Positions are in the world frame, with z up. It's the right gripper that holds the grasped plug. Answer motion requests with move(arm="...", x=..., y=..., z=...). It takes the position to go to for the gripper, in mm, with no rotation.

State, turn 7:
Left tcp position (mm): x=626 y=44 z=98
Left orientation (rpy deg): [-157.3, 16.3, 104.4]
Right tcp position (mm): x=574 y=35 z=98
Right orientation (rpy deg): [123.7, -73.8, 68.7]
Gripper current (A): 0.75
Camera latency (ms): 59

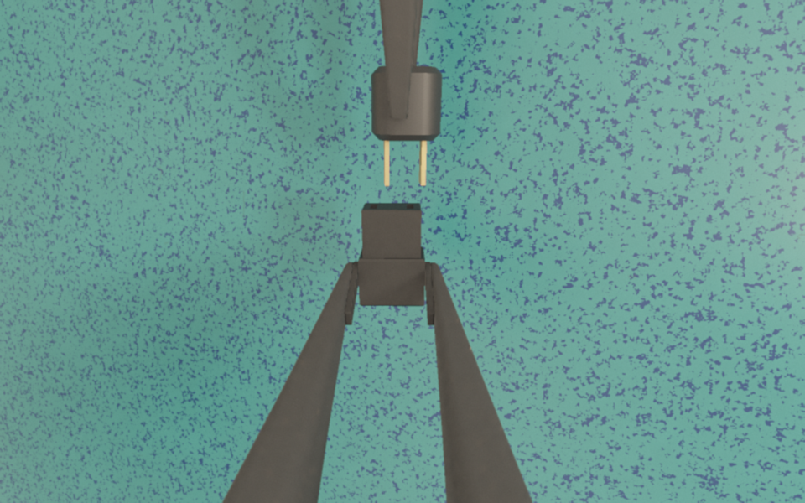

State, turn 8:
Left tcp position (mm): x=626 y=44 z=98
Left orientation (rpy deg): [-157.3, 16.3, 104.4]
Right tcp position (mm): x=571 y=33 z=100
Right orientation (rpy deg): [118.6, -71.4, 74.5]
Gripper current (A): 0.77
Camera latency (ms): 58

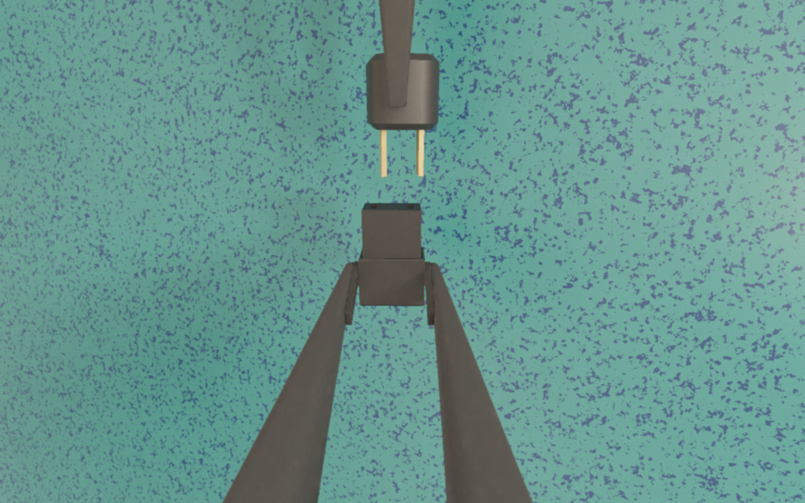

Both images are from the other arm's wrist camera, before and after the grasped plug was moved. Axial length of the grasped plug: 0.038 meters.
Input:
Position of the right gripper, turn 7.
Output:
x=574 y=35 z=98
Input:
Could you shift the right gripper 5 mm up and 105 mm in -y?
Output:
move(arm="right", x=571, y=-72, z=105)
